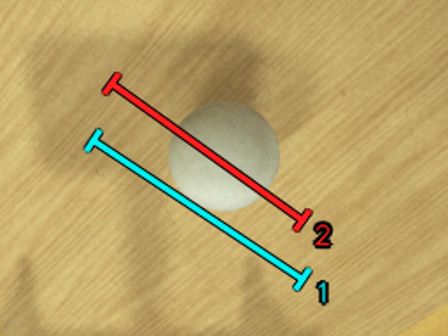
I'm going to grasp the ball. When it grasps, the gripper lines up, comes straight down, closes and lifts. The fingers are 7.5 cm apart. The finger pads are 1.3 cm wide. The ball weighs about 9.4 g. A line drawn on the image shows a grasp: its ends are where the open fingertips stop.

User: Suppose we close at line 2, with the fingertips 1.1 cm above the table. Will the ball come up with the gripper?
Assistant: Yes
